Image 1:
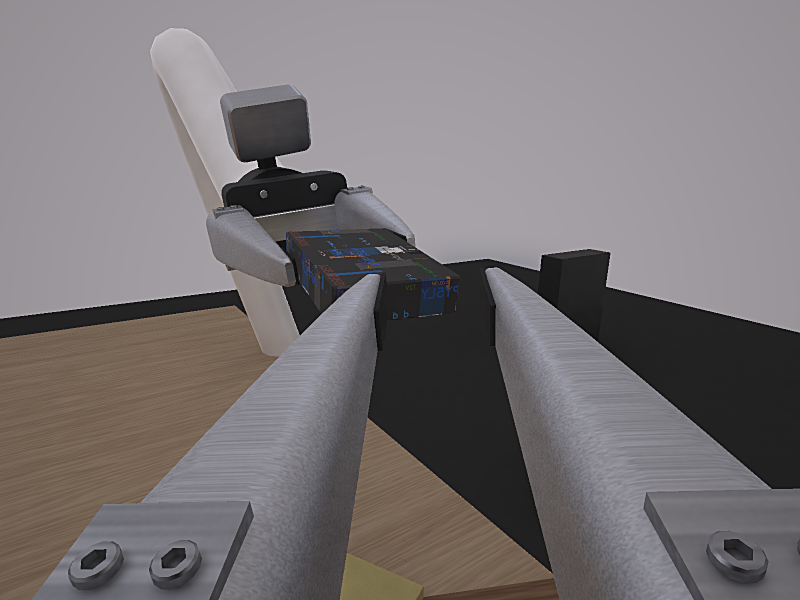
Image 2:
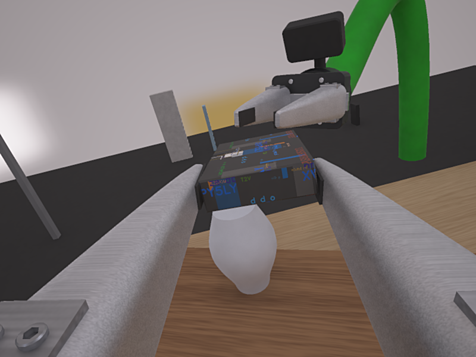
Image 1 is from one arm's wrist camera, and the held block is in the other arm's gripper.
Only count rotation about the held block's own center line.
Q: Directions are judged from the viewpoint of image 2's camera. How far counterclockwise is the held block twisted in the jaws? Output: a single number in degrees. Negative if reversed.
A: 8
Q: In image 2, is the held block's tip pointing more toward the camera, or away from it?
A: away
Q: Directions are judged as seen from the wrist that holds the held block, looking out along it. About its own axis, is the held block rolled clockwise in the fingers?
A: no
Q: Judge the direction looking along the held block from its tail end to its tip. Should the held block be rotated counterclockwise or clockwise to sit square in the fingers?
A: clockwise
